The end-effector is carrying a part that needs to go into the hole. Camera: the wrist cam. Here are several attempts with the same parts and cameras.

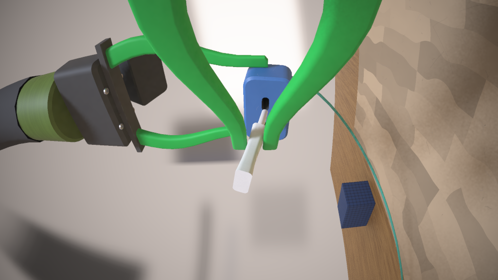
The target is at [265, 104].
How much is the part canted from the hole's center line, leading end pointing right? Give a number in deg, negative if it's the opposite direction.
7
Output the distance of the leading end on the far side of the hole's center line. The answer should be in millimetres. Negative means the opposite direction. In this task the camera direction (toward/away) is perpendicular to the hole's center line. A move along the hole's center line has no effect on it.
3.1
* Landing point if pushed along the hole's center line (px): [265, 108]
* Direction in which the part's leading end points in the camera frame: [0.24, -0.67, 0.70]

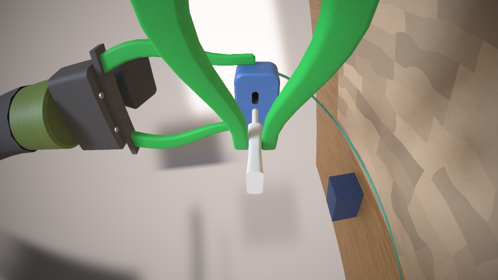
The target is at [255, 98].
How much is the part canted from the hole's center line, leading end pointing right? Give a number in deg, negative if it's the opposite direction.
0
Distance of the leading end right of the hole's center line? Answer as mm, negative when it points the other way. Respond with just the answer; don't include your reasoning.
0.0
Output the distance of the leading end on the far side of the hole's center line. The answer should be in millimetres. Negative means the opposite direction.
0.0
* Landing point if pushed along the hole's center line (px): [255, 98]
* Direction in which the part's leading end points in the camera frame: [0.02, -0.69, 0.73]

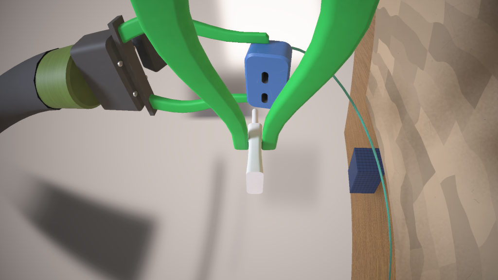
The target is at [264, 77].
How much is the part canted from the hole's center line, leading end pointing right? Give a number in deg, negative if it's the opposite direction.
-8
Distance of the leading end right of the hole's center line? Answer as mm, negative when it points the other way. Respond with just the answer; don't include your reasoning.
-0.3
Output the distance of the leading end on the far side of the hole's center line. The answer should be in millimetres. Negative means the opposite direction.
6.2
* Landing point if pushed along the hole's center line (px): [262, 84]
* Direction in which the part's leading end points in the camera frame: [0.02, -0.69, 0.73]

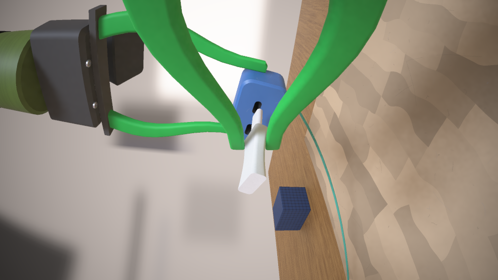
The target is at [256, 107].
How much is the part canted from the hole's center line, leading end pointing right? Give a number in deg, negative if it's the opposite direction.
3
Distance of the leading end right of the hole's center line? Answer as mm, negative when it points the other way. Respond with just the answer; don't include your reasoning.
0.4
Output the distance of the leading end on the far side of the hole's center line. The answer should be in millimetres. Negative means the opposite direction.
-1.3
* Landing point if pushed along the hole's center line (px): [257, 106]
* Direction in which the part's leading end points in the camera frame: [0.08, -0.70, 0.71]

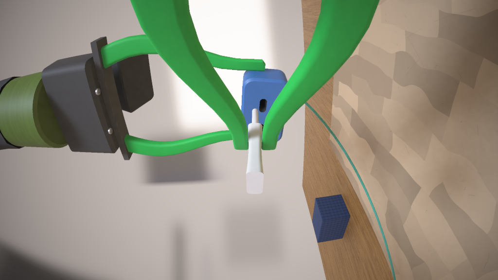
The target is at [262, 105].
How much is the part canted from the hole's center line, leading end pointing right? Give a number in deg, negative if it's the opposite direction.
1
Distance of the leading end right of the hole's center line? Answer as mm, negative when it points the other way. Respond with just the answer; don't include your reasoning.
-5.1
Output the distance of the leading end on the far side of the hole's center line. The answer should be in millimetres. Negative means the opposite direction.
0.1
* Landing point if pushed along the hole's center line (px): [254, 106]
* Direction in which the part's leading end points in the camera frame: [0.02, -0.69, 0.73]

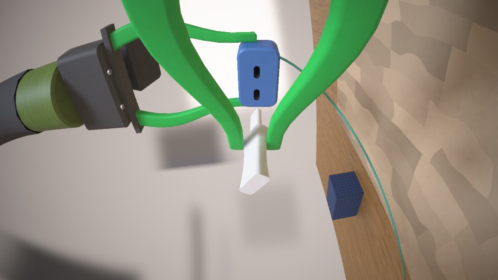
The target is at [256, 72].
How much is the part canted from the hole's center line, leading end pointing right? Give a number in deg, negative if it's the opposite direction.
1
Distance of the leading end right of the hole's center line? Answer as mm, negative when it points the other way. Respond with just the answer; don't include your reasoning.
-0.7
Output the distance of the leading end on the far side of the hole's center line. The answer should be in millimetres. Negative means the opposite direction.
9.6
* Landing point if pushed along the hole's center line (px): [255, 84]
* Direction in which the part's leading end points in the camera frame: [0.04, -0.71, 0.70]

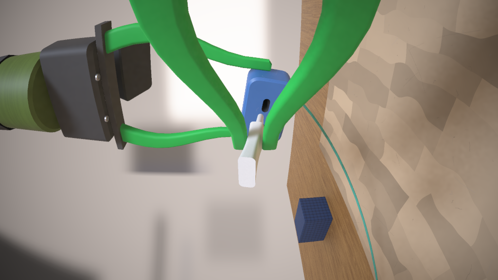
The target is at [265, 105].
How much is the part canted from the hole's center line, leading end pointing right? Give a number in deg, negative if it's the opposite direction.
8
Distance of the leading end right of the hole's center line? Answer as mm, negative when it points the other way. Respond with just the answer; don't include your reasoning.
-3.9
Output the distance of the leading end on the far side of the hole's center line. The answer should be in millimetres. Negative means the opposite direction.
4.6
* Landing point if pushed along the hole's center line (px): [260, 112]
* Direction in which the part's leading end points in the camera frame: [0.16, -0.52, 0.84]

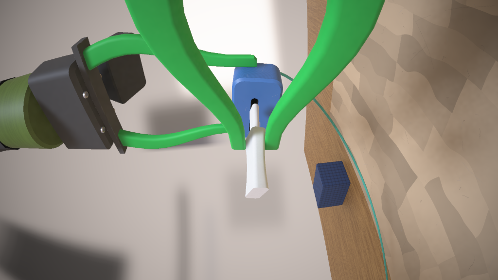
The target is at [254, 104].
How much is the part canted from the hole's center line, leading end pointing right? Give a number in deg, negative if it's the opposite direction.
-1
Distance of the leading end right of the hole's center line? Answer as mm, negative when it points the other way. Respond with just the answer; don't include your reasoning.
-0.2
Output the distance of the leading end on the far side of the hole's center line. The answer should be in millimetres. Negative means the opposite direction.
-2.7
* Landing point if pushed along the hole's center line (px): [254, 101]
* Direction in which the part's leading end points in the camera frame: [-0.01, -0.86, 0.52]
